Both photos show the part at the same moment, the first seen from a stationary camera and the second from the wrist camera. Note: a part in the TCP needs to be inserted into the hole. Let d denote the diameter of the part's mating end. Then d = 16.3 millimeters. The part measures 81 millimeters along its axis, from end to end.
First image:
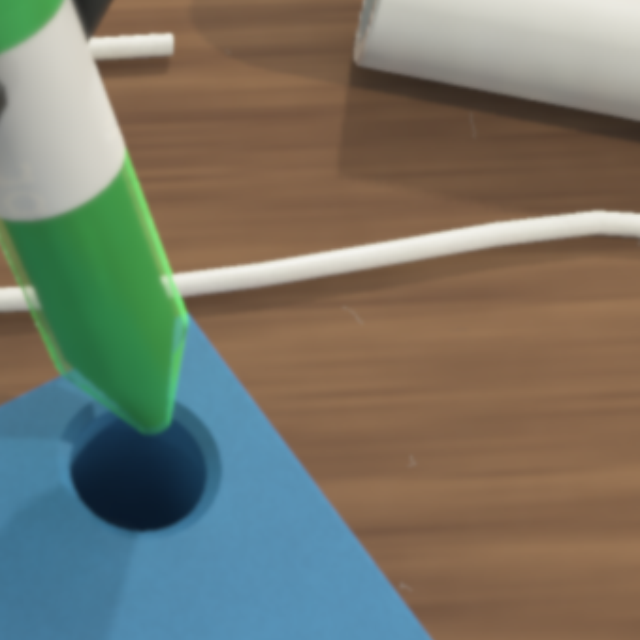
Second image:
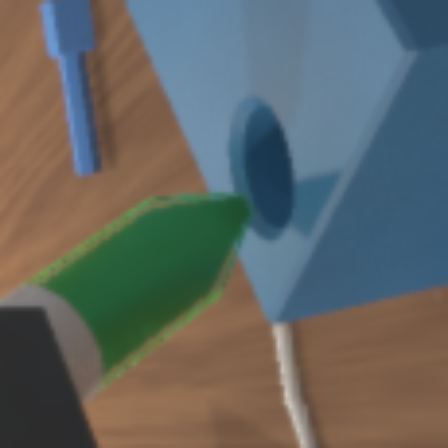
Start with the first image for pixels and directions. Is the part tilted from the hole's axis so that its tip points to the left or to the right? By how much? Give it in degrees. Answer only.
Right, 27.4 degrees
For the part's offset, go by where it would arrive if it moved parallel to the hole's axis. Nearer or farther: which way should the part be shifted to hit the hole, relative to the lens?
Nearer
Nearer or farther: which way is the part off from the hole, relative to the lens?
Farther
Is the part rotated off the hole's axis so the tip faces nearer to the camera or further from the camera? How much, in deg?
Nearer, 11.1 degrees
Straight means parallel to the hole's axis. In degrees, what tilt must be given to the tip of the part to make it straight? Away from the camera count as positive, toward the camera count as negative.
+11.1°
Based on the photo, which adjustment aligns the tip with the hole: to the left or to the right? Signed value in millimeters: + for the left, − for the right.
+0.2
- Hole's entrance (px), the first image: x=139, y=462
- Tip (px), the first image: x=154, y=421
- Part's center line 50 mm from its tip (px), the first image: x=19, y=93
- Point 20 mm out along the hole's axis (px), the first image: x=163, y=385
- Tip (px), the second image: x=242, y=205
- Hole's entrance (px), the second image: x=259, y=169
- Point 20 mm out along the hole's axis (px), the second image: x=124, y=198
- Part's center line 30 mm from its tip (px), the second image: x=103, y=307
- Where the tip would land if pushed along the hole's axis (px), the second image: x=260, y=201
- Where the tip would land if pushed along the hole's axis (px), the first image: x=150, y=432
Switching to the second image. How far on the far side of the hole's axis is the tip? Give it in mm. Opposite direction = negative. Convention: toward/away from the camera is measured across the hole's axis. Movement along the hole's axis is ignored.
+1.5
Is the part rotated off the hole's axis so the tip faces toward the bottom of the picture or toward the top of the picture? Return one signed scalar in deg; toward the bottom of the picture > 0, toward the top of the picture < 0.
-16.9
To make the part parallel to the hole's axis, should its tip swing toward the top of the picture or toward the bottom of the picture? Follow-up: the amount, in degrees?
Down, 16.9 degrees
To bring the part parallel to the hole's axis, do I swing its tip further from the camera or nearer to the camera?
Nearer
